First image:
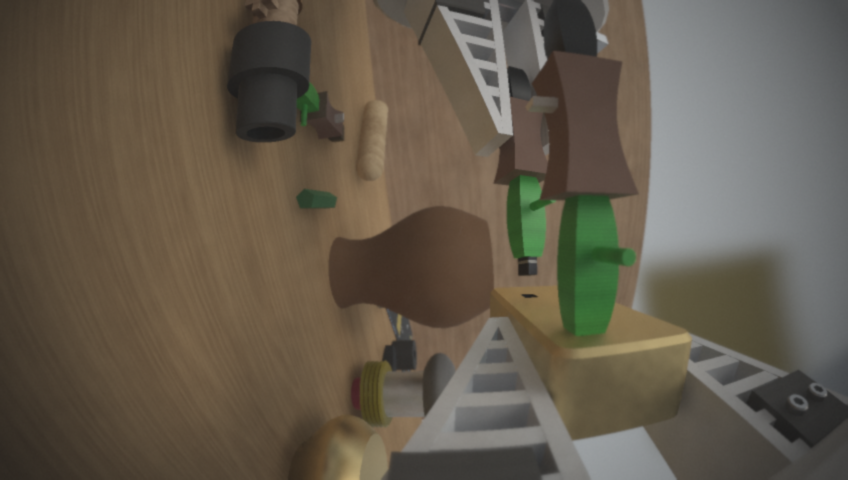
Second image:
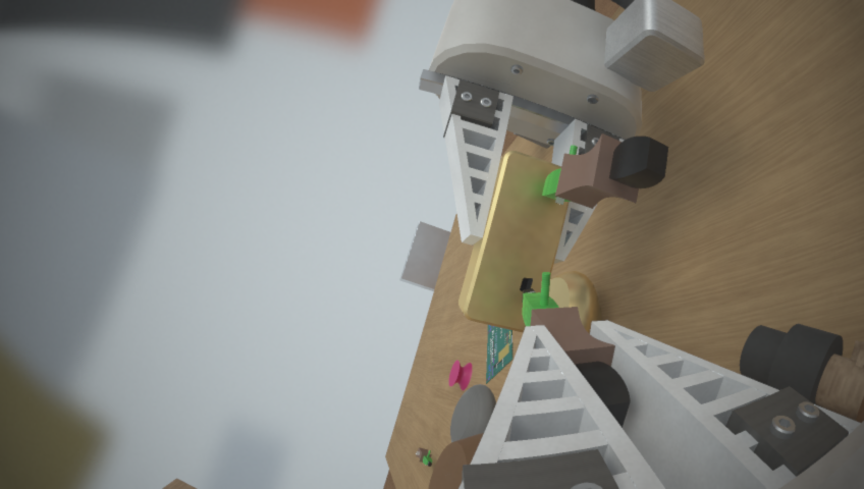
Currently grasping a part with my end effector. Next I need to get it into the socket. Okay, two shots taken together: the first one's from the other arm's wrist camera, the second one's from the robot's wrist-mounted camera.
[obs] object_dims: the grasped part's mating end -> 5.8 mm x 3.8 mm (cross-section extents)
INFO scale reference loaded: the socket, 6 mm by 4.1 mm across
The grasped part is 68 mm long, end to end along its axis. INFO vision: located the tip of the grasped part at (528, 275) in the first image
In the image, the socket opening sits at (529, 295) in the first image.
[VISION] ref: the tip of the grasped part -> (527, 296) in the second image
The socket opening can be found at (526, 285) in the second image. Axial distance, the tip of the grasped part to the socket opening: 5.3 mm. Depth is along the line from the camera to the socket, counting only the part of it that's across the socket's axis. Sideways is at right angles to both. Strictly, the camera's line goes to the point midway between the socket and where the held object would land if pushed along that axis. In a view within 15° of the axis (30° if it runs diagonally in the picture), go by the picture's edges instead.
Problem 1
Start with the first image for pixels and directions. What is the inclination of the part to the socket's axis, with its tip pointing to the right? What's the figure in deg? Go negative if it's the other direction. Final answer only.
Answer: +2.5
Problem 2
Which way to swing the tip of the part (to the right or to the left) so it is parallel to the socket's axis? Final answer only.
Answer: Left
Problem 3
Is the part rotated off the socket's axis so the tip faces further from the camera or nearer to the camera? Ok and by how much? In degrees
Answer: Nearer, 10.0°
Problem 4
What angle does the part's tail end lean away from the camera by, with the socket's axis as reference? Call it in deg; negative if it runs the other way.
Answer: +10.0
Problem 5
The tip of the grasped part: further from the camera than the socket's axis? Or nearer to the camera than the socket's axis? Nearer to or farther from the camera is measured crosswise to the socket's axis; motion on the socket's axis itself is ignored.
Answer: Further
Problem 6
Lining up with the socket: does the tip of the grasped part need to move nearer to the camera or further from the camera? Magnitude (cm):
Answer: Nearer, 0.32 cm
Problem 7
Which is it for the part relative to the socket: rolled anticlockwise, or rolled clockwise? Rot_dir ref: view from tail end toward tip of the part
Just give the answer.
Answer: Anticlockwise
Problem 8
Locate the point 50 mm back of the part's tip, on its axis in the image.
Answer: (516, 116)
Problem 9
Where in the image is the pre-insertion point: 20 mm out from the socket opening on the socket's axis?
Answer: (530, 223)
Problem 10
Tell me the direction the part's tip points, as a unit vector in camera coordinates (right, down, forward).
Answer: [0.00, 0.99, -0.16]
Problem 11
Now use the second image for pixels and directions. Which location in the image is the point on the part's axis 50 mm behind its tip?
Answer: (581, 371)
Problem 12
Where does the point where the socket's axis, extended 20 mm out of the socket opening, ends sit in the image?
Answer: (545, 294)
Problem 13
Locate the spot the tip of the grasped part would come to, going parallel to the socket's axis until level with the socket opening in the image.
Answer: (522, 293)
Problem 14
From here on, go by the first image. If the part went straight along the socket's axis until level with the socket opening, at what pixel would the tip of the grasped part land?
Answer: (527, 293)
